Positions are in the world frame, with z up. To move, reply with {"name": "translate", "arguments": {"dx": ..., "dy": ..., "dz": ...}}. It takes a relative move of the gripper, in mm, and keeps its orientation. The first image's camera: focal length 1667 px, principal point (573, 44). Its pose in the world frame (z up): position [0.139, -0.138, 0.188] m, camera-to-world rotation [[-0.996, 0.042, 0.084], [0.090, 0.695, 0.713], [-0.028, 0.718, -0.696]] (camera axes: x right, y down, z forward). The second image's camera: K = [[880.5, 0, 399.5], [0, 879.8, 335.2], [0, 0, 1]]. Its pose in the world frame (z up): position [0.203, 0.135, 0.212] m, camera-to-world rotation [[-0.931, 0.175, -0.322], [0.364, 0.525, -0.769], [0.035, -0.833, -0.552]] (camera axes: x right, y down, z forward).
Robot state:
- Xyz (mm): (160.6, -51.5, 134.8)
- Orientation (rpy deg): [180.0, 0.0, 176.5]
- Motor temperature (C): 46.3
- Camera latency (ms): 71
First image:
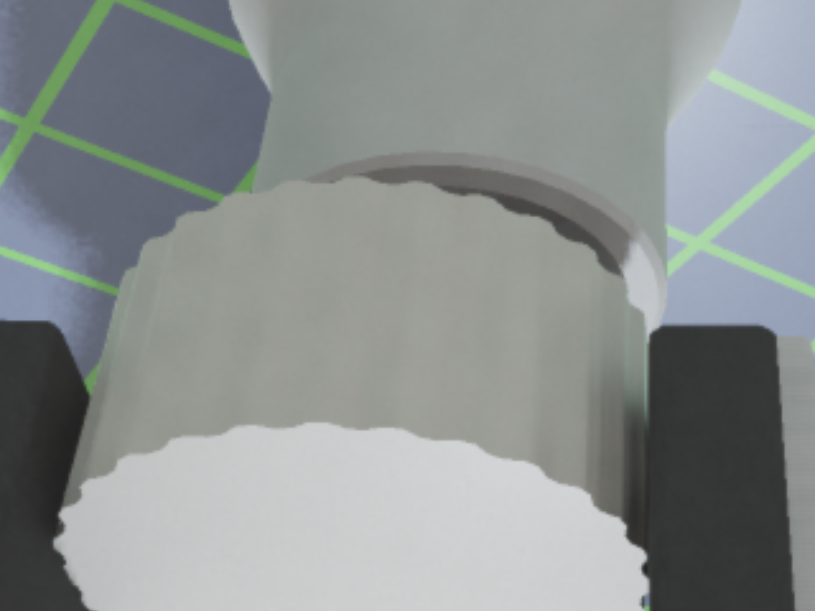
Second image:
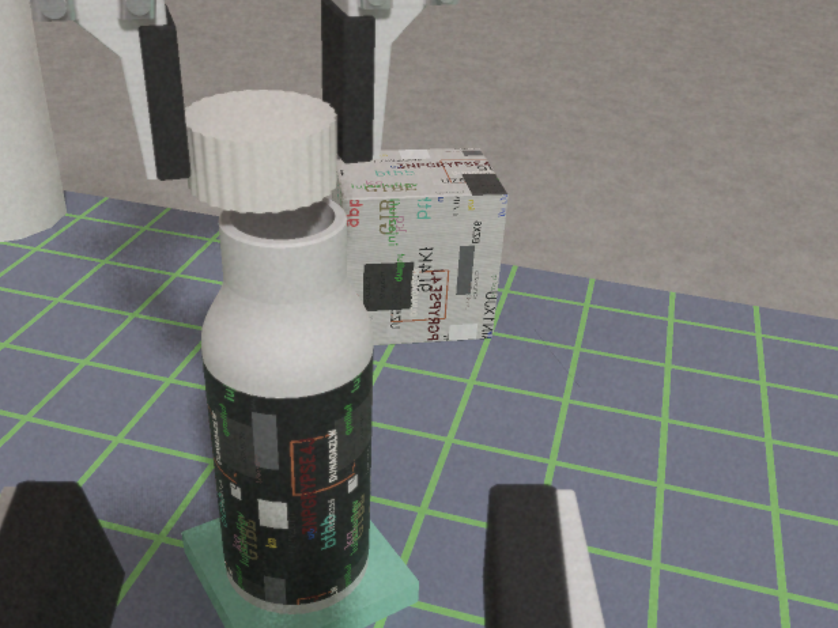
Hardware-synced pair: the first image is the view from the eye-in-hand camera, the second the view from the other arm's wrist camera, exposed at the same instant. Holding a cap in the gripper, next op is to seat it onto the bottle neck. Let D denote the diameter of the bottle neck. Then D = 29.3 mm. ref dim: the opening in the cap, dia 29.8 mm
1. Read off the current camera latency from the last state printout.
71 ms
